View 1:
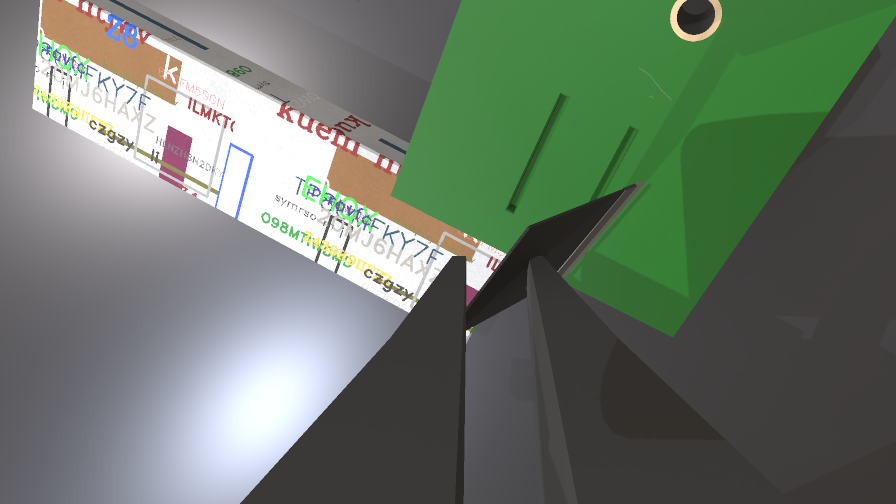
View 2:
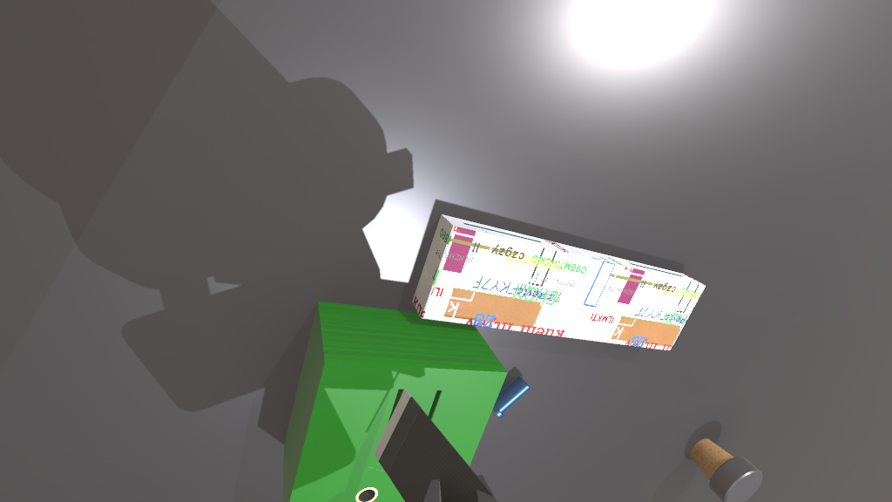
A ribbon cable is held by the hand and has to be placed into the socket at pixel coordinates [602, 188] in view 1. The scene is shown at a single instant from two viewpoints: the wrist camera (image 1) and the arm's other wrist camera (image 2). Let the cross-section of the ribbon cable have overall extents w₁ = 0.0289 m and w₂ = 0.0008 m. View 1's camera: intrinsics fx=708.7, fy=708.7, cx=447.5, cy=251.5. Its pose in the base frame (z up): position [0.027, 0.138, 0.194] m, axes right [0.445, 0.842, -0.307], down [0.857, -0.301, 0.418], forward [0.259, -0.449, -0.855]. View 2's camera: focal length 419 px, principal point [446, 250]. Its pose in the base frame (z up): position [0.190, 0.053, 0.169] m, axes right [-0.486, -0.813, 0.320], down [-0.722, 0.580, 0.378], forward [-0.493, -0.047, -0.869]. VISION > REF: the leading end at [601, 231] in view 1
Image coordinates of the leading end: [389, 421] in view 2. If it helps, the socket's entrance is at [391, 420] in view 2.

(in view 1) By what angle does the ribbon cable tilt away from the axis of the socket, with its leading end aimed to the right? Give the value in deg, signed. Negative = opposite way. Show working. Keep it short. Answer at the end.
Leading end at [601, 231]
30 mm back along its center line: [533, 264]
If it were straight, that would be at [581, 296]
The difference has a component of 55.9 px to the left
At about 5.58 px/mm, that's 55.9 / 5.58 = 10.0 mm
Its tail end leans asin(10.0 / 30) = 19° that way, so its leading end points to the right
Final answer: 19
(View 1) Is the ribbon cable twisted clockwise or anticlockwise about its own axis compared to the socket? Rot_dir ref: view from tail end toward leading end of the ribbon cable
clockwise
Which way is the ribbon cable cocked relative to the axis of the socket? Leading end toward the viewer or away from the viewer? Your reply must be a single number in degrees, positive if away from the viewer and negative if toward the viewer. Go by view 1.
5
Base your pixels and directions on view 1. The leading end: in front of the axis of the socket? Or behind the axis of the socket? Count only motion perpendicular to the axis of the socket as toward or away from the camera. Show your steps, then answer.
View 1: leading end at [601, 231], socket at [602, 188]
View 2: leading end at [389, 421], socket at [391, 420]
Let g be the gap along the axis, d the offset away from view 1's camera, and s the offset to the right in view 1
s ≈ 2.8 mm
In view 1 it looks 8.8 mm out along the axis: 0.36 g + 0.93 d - 0.02 s = 8.8
In view 2 it looks 0.1 mm out along the axis: 0.72 g - 0.67 d - 0.2 s = 0.1
Solving: g = 7.2 mm, d = 6.7 mm
Final answer: behind
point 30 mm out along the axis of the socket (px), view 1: [582, 243]
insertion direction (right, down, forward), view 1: [0.31, -0.42, 0.86]
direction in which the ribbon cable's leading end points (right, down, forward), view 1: [0.59, -0.22, 0.78]
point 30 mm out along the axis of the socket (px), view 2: [409, 486]
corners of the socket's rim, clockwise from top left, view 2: [399, 389], [403, 389], [383, 450], [379, 450]
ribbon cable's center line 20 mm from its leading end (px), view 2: [419, 463]
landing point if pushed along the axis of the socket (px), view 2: [385, 408]
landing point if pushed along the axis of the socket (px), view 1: [605, 218]
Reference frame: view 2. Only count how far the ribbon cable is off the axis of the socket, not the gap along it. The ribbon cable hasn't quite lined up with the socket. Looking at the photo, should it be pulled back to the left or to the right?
It should be pulled back to the right.
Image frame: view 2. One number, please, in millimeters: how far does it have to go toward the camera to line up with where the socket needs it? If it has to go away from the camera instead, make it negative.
-7.2 mm
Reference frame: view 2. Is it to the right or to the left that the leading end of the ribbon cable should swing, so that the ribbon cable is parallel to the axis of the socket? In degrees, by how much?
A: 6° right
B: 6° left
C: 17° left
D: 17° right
D
